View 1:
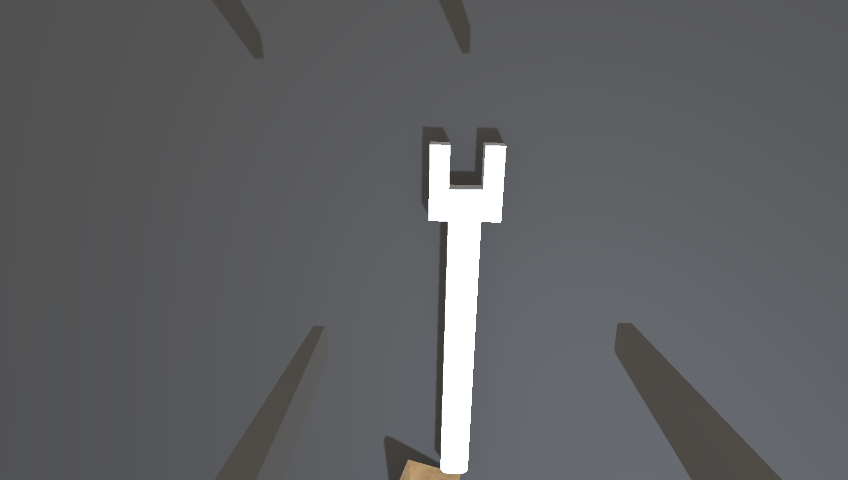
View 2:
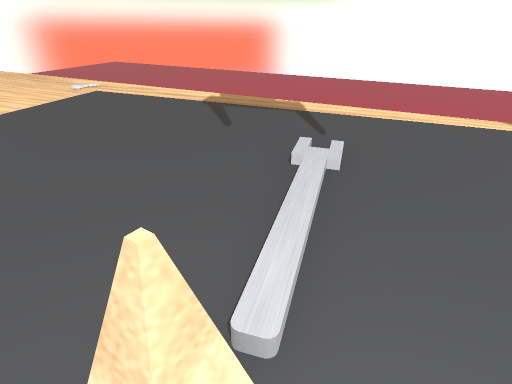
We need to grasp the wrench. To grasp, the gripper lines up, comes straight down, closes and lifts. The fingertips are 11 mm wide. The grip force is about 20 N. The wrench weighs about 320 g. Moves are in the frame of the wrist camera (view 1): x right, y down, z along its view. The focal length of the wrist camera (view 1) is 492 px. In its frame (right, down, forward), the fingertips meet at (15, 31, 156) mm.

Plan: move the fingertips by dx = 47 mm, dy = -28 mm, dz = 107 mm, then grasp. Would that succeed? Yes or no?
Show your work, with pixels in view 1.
Open fingertips: (453, 246) and (624, 243)
Their height above the table: 6 mm
Way in: a finger hits the wrench at (449, 256).
Answer: No
